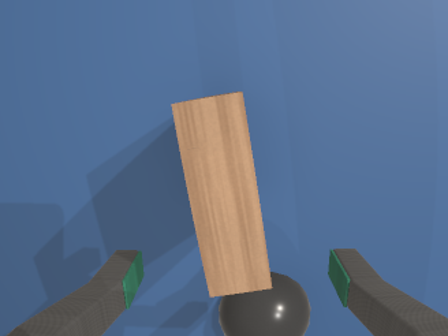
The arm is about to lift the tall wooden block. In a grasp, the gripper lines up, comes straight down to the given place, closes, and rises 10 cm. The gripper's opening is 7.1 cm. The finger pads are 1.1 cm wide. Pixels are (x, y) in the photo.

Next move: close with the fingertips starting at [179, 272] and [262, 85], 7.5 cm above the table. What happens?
It's held firmly, and lifts cleanly.
